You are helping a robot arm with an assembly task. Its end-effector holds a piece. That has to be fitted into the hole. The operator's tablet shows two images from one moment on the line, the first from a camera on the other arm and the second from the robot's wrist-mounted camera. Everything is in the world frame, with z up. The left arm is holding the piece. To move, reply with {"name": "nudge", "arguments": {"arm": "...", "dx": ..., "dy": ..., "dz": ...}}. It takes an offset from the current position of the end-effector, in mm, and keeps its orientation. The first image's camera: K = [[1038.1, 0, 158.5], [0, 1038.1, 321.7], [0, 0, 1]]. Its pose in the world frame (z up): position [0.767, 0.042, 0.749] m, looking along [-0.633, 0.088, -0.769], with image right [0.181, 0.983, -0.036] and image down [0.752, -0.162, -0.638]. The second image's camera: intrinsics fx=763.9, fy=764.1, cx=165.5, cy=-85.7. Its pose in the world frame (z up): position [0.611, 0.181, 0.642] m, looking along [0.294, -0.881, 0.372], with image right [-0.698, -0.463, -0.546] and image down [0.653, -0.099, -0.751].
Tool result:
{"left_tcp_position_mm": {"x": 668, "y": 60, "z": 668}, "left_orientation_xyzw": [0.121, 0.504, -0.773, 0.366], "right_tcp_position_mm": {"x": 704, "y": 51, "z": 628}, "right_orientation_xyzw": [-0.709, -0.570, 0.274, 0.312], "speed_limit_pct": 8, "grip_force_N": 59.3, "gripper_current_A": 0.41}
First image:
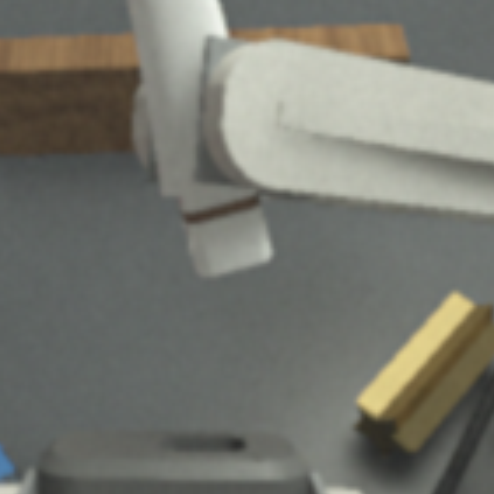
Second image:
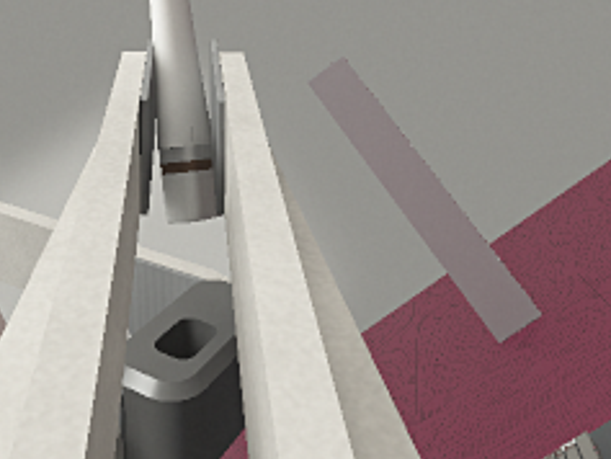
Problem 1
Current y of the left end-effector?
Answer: 60
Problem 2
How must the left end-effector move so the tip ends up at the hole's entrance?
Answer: {"name": "nudge", "arguments": {"arm": "left", "dx": 18, "dy": -8, "dz": -14}}
